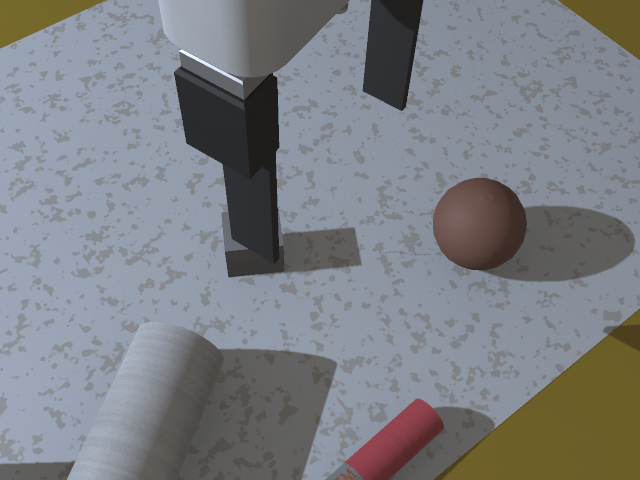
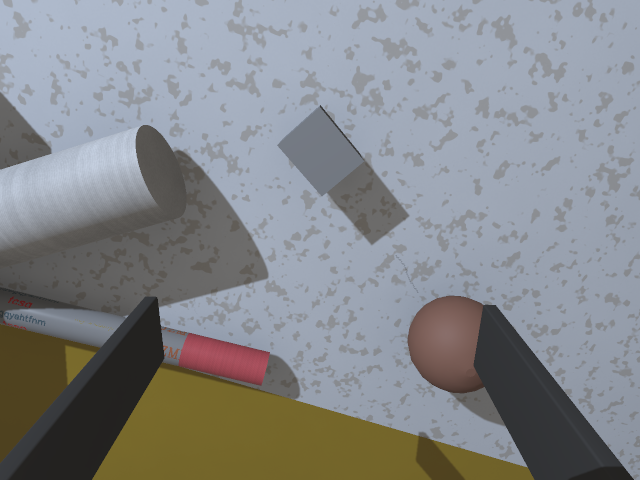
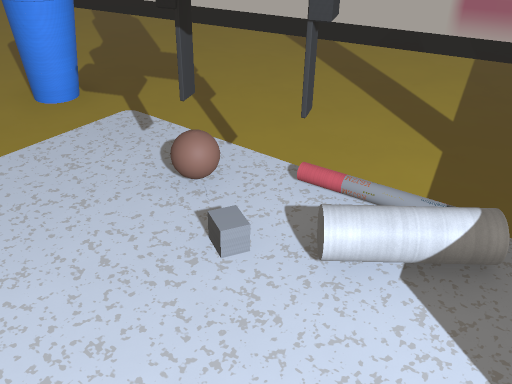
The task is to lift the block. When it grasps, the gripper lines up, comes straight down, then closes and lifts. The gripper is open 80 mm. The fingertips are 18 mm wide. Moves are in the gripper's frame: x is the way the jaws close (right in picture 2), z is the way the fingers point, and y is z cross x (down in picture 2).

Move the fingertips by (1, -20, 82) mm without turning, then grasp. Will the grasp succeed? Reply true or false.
false

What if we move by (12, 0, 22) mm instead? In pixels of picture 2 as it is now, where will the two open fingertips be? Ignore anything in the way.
(229, 289) and (493, 296)
